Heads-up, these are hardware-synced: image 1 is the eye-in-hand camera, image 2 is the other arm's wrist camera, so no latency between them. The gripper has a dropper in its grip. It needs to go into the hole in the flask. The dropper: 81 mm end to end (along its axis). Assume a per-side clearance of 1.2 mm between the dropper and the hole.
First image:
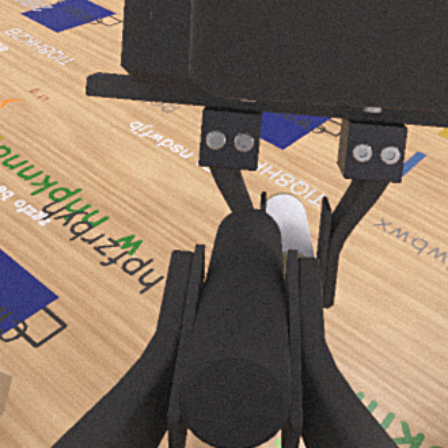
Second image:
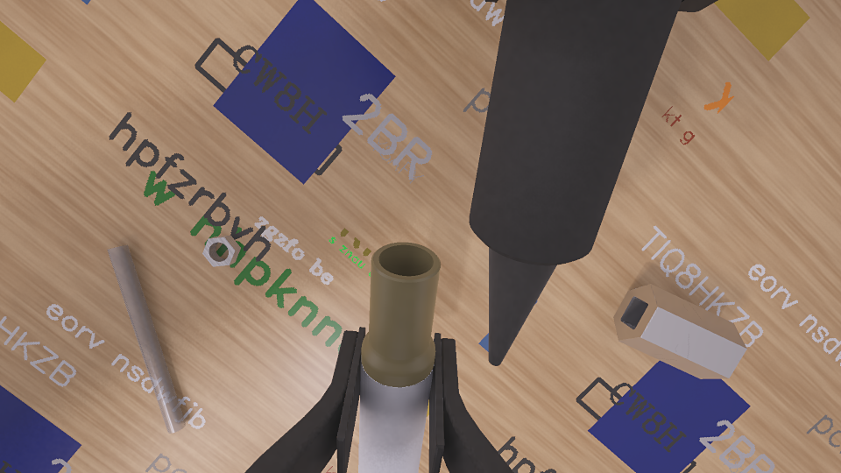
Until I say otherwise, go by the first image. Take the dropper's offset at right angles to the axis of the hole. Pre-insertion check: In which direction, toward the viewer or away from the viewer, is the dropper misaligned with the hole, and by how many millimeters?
Toward the viewer, 32 mm
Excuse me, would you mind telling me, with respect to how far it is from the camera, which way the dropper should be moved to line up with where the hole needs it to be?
Farther from the camera
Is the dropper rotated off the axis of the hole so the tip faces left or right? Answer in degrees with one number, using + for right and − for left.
0
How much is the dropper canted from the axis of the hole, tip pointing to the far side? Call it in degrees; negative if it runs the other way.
0
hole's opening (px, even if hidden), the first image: (293, 323)
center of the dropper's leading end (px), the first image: (251, 210)
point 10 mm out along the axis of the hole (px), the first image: (295, 342)
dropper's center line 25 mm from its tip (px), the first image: (248, 245)
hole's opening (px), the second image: (406, 259)
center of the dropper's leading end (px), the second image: (494, 361)
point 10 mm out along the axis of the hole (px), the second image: (409, 216)
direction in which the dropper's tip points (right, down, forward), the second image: [-0.09, 0.85, 0.52]
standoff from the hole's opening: 5 mm
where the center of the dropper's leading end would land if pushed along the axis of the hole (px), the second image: (488, 385)
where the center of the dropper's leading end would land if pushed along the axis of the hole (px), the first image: (251, 204)
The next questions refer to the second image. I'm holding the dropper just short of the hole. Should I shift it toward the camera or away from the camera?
I should shift it away from the camera.
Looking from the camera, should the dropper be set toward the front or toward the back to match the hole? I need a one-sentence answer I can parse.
It should be set toward the back.
